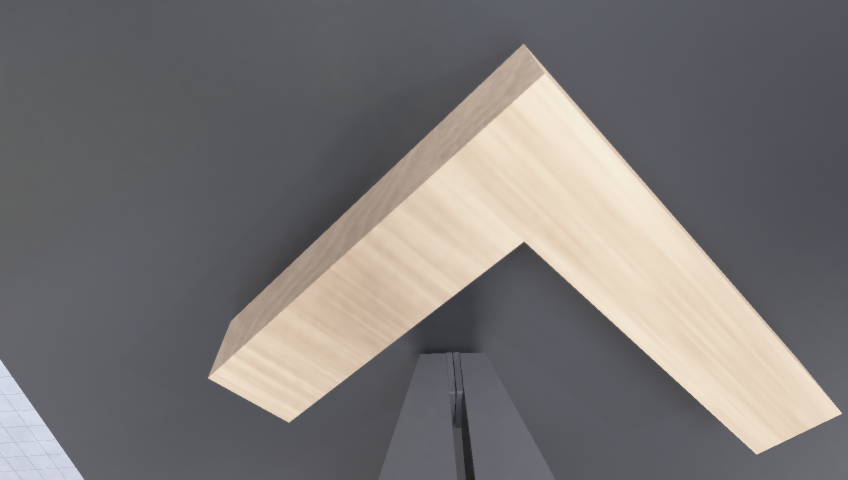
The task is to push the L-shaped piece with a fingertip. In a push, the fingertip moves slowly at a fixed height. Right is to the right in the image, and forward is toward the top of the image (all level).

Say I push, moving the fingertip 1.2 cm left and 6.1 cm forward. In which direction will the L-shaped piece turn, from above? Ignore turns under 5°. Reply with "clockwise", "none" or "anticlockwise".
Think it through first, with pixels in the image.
The push goes from [451, 369] to [404, 173].
In the image, it goes mostly up.
The center of mass is at [545, 284]. Projected to the push's height, it's at [541, 272].
The push's line passes left of the center of mass.
Pushing up, left of the center of mass, turns it clockwise.
Answer: clockwise

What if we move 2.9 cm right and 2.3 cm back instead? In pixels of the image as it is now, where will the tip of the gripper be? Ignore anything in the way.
[546, 420]

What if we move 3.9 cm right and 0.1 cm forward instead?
[589, 364]
